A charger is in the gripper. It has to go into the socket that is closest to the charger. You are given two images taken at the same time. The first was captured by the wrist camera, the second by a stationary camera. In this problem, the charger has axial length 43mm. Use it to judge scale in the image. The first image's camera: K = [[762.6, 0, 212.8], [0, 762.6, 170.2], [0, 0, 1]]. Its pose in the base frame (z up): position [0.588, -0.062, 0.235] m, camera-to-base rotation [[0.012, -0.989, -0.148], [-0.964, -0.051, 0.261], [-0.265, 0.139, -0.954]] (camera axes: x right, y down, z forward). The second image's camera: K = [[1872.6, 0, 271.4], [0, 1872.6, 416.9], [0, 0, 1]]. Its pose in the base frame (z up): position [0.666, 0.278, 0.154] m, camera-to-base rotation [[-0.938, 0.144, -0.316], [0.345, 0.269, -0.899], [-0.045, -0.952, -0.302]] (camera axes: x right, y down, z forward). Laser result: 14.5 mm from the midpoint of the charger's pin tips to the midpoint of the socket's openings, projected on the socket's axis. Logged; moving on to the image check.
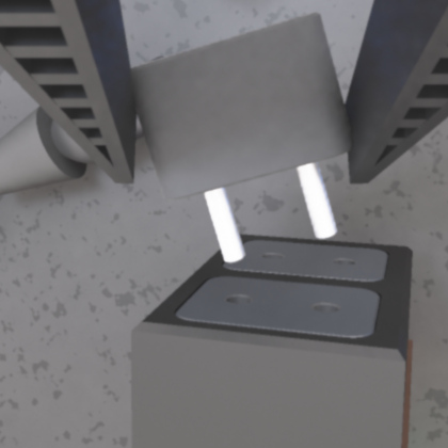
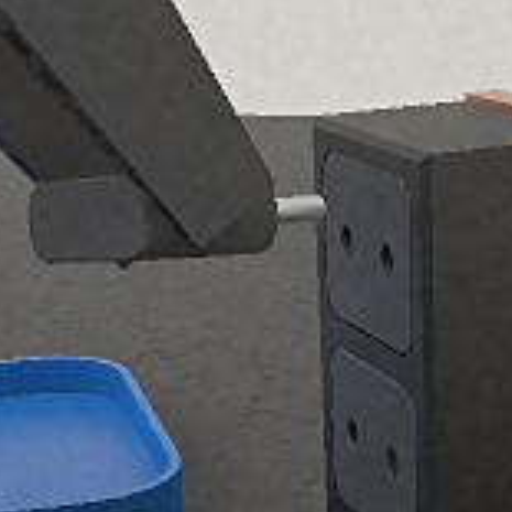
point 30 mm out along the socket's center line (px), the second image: (211, 270)
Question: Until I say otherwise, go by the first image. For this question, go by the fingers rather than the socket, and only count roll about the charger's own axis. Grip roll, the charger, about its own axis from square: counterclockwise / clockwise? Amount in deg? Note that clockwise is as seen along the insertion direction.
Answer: clockwise, 4.7°
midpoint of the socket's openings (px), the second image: (365, 250)
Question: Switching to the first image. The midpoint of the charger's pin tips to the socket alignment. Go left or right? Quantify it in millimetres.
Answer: 0 mm
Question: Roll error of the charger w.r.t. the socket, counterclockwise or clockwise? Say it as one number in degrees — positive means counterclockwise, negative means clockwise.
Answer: 10.4
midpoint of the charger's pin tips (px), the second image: (287, 210)
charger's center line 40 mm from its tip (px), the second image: (97, 220)
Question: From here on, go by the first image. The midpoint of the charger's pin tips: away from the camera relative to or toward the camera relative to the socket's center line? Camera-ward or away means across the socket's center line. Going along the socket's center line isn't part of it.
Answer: toward
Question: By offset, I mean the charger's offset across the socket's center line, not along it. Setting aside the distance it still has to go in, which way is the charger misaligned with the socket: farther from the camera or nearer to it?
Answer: Nearer
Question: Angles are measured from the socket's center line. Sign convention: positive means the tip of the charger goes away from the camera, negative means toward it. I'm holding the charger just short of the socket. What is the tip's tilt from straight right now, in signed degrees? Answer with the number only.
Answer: 3.8
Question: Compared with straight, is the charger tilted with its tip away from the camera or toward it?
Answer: It's tilted with its tip away from the camera.
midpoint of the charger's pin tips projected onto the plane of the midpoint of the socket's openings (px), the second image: (361, 201)
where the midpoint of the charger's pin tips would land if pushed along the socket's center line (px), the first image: (279, 316)
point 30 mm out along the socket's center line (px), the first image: (285, 165)
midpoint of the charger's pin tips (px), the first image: (280, 247)
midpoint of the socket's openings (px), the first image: (281, 303)
